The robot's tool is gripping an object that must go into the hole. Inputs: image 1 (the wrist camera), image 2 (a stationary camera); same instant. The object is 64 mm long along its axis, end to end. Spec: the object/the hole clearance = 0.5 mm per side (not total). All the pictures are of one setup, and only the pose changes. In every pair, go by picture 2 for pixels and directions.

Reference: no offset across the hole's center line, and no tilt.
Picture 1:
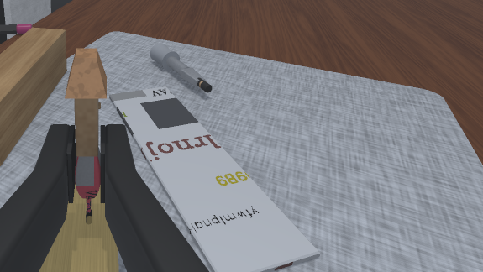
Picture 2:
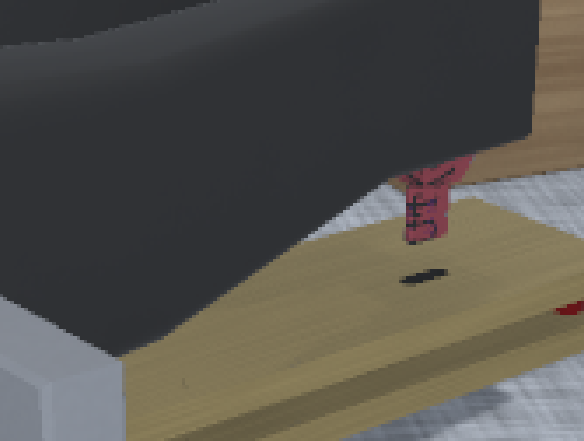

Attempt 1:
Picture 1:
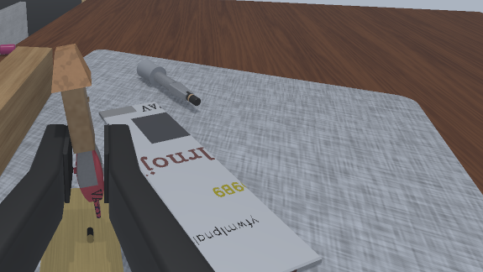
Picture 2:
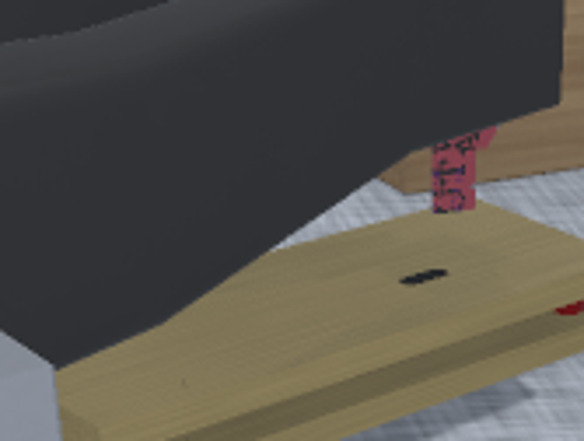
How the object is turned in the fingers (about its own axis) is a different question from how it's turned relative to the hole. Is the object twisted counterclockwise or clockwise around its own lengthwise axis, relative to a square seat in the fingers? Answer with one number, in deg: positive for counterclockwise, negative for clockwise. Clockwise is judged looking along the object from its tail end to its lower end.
3

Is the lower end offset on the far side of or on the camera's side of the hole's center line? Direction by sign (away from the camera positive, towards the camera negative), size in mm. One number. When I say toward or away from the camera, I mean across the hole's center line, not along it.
-2

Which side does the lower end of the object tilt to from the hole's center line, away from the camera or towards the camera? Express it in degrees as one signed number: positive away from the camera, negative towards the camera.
-11
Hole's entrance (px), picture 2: (423, 276)
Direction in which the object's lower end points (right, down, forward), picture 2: [-0.02, 0.95, 0.32]
